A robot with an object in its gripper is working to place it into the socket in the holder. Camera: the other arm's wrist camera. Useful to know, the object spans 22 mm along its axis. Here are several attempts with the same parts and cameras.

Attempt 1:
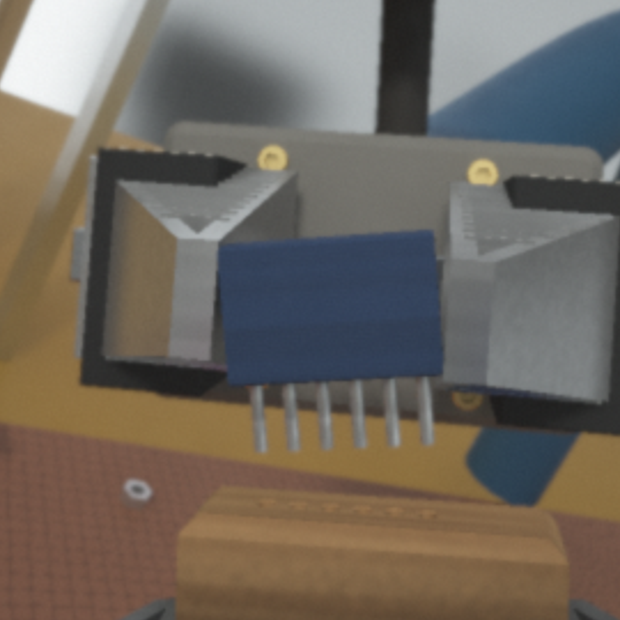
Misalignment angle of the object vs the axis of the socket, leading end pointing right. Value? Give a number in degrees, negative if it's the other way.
6
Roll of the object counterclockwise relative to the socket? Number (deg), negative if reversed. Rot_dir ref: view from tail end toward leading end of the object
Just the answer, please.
2
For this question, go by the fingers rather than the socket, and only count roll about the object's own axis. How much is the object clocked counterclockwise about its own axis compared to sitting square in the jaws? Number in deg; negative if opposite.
0
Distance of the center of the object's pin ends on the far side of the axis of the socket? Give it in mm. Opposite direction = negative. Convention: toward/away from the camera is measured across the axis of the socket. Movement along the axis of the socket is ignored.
-3
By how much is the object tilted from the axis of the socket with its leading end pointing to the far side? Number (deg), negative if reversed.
3
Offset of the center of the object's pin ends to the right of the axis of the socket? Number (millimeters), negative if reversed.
0
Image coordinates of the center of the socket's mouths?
(346, 508)
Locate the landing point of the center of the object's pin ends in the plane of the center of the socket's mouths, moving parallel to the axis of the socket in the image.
(341, 518)

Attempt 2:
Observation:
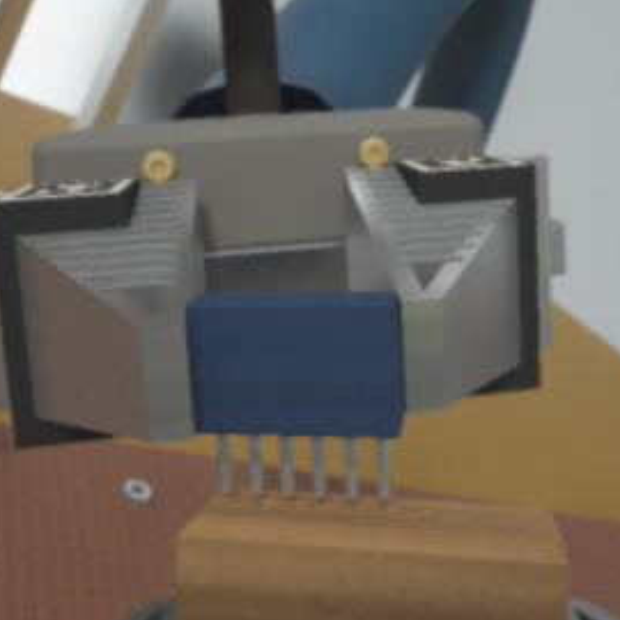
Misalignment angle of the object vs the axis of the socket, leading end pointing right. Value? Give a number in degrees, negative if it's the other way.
5
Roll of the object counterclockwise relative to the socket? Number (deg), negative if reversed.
-3
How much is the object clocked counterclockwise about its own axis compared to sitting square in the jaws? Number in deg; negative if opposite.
-19
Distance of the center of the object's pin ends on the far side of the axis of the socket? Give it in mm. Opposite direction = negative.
1
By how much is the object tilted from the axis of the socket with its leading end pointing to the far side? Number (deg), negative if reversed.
8
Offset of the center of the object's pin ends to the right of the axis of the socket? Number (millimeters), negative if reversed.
-5
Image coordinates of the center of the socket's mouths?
(346, 508)
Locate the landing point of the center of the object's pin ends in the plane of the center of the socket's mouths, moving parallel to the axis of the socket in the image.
(304, 505)

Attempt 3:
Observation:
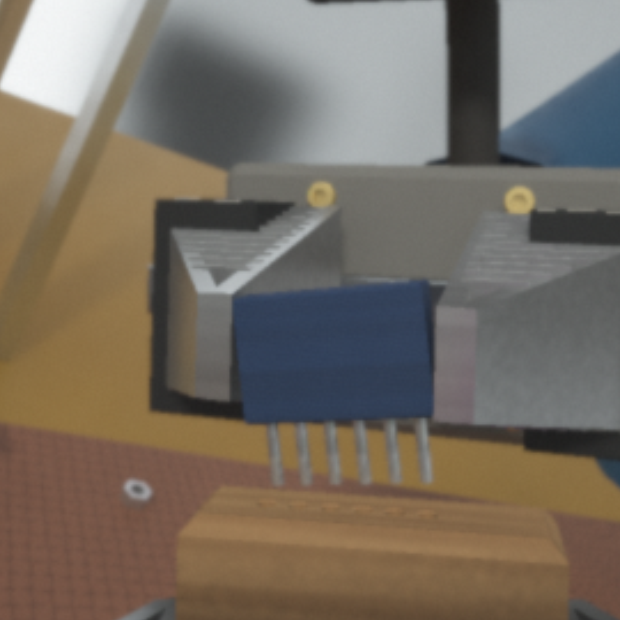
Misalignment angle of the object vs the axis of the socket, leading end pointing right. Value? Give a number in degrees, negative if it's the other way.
8
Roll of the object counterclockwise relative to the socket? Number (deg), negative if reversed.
-8
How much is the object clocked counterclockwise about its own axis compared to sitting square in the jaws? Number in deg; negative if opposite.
0
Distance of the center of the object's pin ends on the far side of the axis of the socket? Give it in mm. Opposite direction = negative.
4
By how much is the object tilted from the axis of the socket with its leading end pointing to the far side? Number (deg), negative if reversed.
-1
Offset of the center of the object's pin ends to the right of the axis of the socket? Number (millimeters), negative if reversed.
0
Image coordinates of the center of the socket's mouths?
(346, 508)
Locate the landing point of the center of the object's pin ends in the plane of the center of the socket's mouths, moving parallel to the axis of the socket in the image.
(350, 495)

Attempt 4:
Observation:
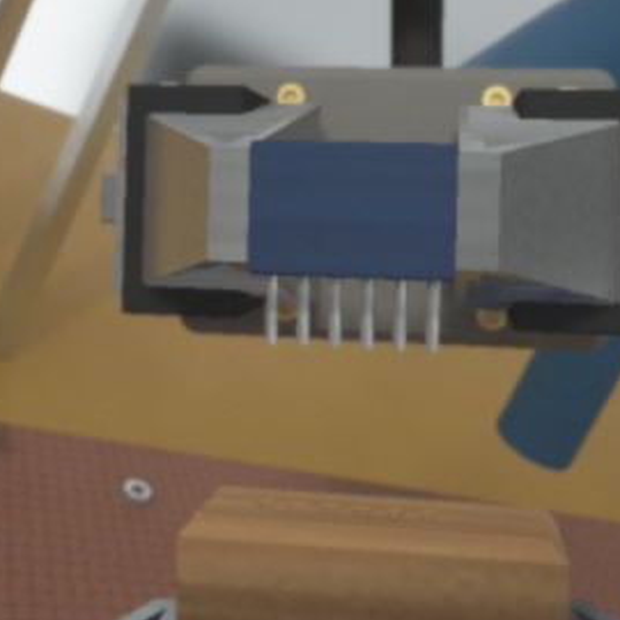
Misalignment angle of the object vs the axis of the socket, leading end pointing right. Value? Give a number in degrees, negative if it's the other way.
0
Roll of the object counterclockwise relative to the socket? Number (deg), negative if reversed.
0
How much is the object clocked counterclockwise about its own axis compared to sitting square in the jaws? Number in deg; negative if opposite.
0
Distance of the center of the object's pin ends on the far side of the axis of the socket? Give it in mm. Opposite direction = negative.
0
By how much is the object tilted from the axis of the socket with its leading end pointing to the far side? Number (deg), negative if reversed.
0
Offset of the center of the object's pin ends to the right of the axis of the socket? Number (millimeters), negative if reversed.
0
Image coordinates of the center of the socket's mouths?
(346, 508)
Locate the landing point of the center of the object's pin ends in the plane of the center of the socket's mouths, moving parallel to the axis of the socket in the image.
(346, 508)

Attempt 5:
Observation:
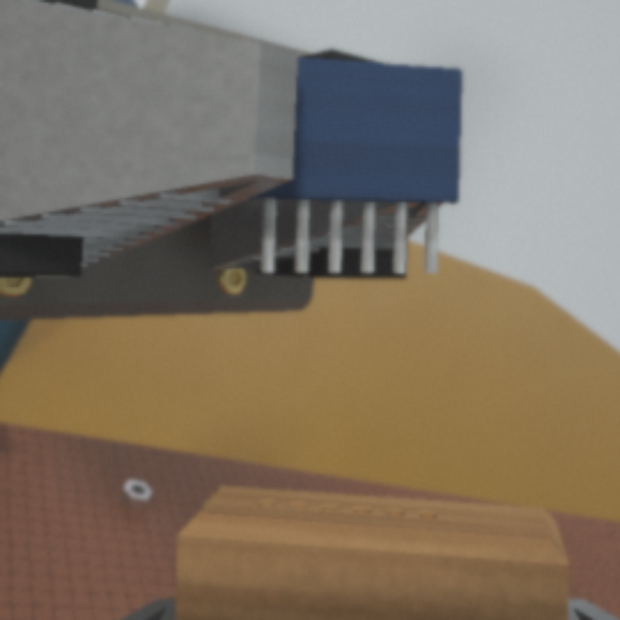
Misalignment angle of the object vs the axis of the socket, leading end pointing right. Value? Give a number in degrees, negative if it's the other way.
0
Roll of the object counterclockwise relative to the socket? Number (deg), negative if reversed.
19
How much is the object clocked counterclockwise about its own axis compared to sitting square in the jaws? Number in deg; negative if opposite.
-31
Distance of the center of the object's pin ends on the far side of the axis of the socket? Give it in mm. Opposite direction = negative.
-2
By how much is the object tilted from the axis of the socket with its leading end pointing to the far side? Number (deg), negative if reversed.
0
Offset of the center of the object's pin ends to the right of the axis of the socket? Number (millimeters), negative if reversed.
0
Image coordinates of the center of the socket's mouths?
(346, 508)
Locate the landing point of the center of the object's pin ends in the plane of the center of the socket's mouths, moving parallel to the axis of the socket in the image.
(344, 515)
